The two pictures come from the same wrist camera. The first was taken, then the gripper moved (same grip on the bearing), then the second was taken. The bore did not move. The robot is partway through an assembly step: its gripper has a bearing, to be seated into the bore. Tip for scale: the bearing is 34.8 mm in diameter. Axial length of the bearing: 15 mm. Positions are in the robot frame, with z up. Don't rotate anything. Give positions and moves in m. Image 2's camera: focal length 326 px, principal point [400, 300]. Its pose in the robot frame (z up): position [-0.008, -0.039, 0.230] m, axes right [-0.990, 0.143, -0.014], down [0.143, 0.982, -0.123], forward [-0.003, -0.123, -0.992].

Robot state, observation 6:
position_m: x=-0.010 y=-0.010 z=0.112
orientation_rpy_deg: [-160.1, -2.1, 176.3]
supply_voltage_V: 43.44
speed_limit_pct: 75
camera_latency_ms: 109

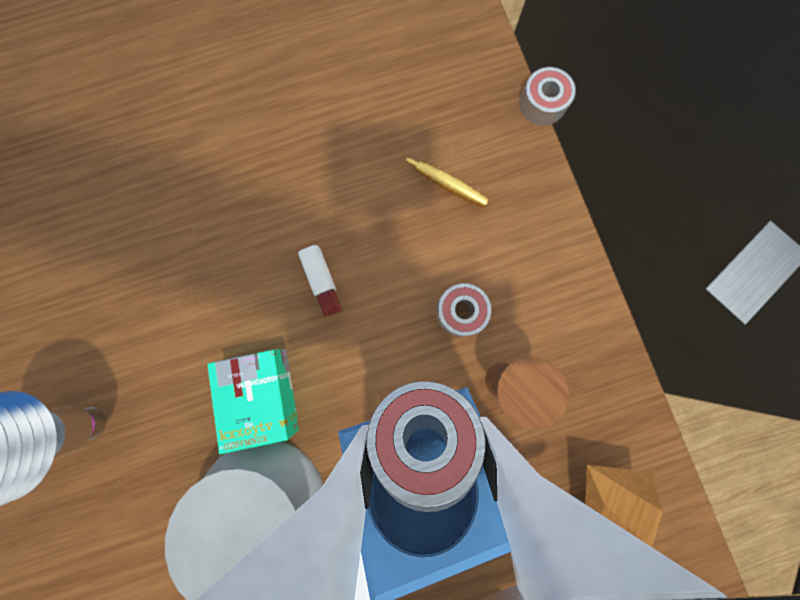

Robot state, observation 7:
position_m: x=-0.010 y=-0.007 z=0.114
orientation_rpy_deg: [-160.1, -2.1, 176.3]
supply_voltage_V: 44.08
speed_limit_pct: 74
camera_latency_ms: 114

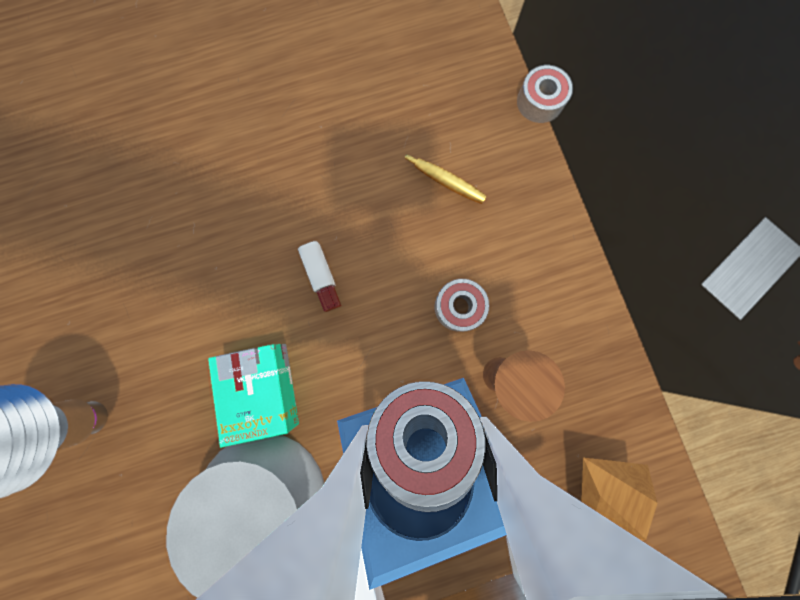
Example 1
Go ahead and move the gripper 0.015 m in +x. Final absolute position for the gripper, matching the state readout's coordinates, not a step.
x=0.005 y=-0.007 z=0.114
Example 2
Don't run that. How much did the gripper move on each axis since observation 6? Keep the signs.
x=0.000 y=0.003 z=0.002
